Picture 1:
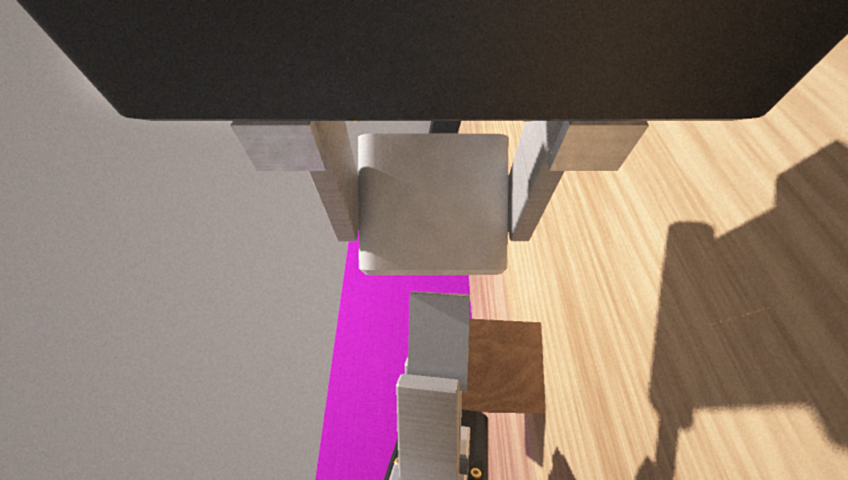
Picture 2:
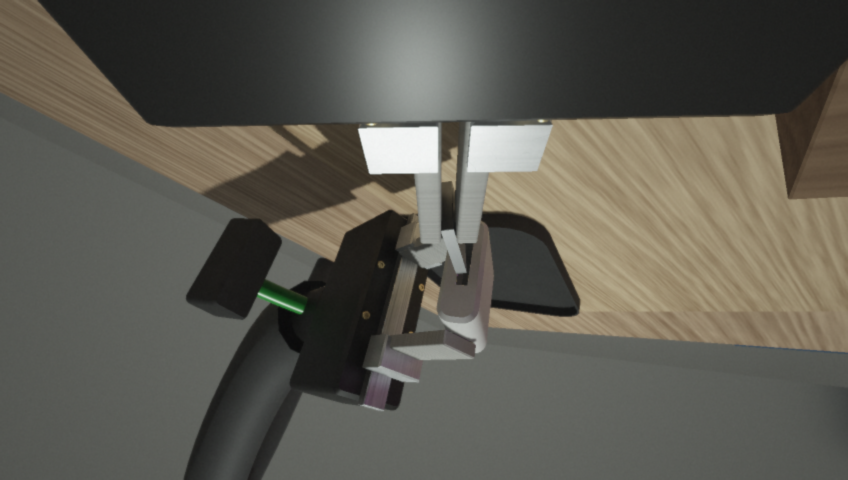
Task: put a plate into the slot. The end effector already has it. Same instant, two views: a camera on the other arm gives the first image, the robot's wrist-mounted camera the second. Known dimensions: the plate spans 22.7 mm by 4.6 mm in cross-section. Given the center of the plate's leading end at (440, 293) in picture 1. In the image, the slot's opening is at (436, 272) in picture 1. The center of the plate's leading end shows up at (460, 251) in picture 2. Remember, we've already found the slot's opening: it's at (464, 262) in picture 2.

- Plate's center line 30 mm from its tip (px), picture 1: (437, 371)
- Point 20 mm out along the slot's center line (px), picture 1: (436, 323)
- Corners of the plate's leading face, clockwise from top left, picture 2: (454, 230), (464, 229), (466, 273), (456, 274)
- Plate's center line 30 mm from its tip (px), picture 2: (449, 213)
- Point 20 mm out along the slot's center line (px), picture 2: (459, 239)
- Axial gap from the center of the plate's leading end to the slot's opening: 8 mm
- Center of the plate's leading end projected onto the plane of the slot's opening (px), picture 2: (462, 259)
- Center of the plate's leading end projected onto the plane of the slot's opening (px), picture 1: (440, 272)

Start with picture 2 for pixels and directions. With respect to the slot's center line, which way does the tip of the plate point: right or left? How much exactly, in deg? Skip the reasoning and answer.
Right, 1°

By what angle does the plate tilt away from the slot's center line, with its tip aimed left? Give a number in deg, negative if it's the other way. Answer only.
-1

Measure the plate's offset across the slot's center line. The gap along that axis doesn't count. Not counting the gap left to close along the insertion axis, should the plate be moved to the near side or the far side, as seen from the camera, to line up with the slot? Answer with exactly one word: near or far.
near

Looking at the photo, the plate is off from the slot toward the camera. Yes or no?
No

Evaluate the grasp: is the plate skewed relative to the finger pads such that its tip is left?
No

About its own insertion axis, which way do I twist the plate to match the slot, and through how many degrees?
Clockwise, through 10 degrees.

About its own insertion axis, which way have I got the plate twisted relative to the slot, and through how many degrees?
Counterclockwise, through 10 degrees.

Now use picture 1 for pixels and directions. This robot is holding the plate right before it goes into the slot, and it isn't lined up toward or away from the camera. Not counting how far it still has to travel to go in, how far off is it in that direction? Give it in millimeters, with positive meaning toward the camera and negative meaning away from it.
+1 mm

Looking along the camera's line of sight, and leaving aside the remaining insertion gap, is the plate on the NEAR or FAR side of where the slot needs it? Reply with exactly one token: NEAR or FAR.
NEAR
